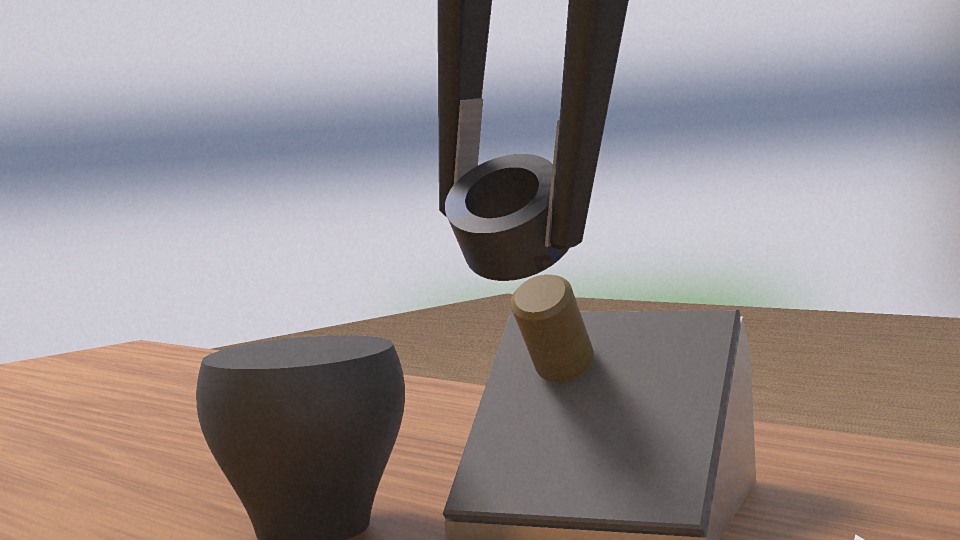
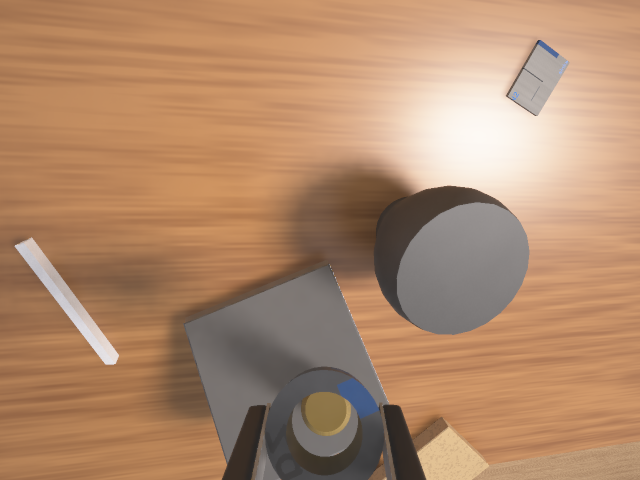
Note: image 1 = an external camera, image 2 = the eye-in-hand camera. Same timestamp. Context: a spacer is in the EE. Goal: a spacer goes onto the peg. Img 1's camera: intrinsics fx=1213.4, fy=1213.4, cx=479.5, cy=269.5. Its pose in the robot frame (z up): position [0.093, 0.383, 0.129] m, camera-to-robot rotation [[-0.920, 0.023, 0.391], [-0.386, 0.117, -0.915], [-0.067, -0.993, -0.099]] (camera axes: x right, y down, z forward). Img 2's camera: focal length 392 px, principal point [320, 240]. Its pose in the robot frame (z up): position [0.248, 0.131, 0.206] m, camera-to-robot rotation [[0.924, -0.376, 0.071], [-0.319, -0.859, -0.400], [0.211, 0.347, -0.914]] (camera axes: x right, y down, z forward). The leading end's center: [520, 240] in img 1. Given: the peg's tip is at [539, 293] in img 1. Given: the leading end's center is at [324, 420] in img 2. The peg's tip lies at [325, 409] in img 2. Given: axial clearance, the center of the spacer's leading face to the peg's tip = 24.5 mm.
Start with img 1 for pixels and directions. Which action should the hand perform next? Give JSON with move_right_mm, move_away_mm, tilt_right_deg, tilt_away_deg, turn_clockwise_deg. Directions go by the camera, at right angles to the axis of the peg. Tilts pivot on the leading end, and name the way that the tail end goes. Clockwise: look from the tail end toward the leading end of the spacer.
{"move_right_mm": -0.1, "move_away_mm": -0.1, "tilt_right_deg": 0, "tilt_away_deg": -1, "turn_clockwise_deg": 0}
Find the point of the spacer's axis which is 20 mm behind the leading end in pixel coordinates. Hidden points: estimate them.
[502, 194]
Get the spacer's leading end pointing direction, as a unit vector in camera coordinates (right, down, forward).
[0.30, 0.71, 0.64]
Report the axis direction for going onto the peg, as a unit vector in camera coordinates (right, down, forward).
[0.29, 0.71, 0.64]
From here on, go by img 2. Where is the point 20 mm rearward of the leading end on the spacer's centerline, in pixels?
[324, 431]
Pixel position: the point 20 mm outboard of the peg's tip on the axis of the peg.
[325, 417]
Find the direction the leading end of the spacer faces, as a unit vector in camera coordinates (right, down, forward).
[0.02, 0.26, 0.97]
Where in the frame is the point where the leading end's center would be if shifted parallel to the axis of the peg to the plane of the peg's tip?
[326, 409]
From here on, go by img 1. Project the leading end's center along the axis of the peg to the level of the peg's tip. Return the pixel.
[539, 292]
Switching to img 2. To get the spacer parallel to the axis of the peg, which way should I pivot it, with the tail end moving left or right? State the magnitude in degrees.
left, 1°
